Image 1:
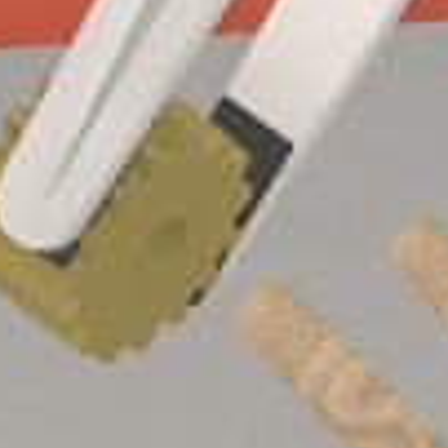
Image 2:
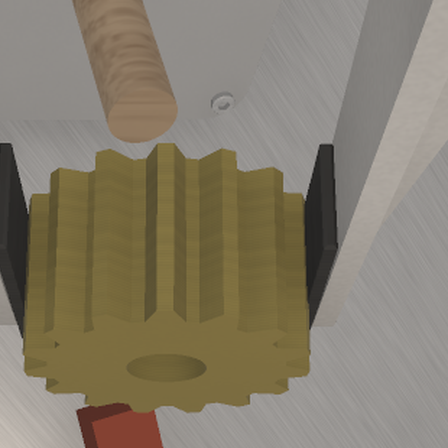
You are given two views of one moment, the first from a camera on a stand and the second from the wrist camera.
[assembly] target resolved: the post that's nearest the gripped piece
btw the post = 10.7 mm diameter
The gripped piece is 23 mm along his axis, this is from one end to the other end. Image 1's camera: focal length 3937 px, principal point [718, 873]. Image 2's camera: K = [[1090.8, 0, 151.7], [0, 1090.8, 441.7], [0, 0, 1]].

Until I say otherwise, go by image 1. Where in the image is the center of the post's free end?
[255, 302]

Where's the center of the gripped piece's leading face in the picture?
[161, 250]

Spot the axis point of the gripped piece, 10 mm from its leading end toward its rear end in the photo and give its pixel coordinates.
[114, 215]

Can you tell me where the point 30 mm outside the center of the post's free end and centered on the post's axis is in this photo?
[115, 163]

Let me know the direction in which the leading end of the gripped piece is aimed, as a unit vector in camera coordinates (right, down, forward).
[0.76, 0.58, -0.29]

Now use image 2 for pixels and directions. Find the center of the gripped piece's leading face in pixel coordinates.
[167, 218]

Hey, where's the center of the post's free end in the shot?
[142, 116]

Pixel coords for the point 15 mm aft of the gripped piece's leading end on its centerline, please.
[166, 313]

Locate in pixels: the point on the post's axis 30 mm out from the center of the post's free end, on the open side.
[192, 276]

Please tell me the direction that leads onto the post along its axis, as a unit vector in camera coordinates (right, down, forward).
[-0.23, -0.86, 0.46]

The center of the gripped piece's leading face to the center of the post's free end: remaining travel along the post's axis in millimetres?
15.9 mm

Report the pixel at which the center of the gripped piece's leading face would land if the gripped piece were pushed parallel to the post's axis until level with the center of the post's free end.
[142, 138]

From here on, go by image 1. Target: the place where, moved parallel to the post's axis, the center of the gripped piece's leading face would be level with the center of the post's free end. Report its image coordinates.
[235, 324]

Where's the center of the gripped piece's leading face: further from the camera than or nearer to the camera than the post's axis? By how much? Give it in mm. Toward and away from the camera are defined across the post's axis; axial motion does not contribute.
1.2 mm further

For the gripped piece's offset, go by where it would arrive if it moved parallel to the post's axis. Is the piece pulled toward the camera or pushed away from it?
pushed

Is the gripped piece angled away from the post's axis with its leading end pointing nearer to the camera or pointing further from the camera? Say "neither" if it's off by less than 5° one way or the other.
Nearer

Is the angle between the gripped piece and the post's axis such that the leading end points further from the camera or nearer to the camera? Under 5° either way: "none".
Nearer

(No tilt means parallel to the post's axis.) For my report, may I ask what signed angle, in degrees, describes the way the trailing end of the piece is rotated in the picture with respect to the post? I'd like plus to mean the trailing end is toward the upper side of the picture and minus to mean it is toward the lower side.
-8°

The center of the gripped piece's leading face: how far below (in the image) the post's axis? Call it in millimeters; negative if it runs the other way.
4.4

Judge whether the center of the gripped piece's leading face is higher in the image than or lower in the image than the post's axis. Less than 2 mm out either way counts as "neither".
Lower

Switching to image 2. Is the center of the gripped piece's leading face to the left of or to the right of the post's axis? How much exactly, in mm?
1.0 mm left

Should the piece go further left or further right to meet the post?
right
